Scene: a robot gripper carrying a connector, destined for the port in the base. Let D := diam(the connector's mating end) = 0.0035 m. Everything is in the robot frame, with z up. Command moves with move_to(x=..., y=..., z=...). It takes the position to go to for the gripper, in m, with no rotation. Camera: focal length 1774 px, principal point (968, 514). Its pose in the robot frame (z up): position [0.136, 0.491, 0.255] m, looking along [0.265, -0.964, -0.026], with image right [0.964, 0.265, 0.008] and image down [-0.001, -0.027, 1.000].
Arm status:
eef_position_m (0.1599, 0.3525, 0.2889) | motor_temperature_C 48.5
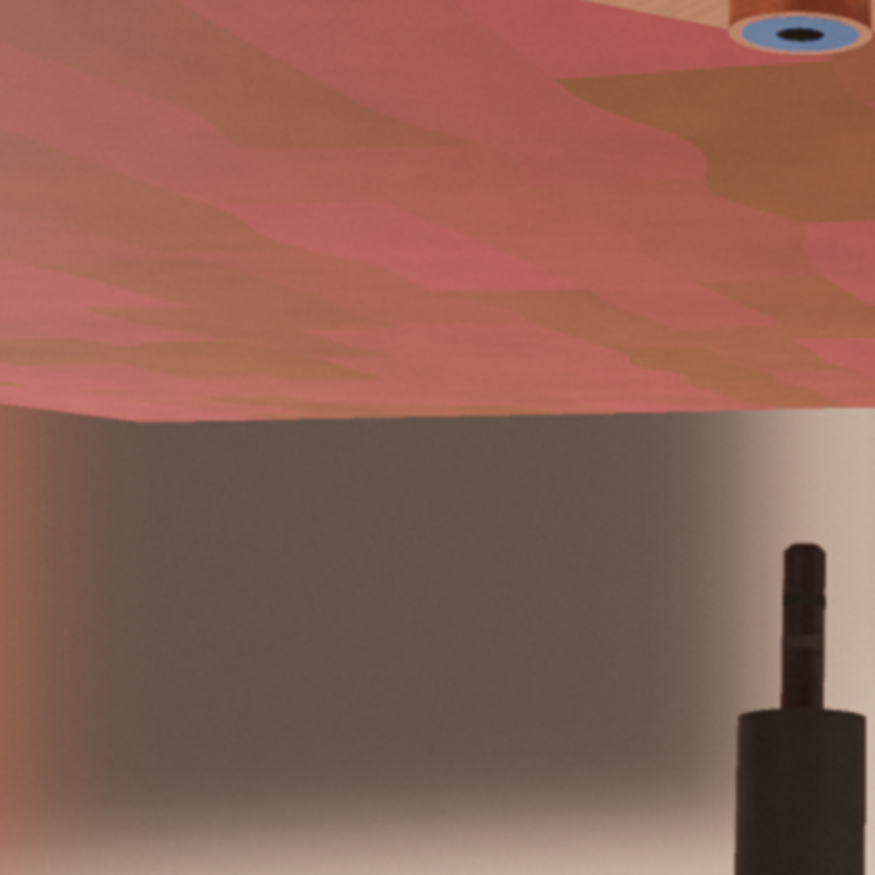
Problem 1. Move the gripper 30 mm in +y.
move_to(x=0.1599, y=0.3825, z=0.2889)
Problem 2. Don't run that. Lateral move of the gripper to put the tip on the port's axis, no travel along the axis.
move_to(x=0.1594, y=0.3546, z=0.2889)
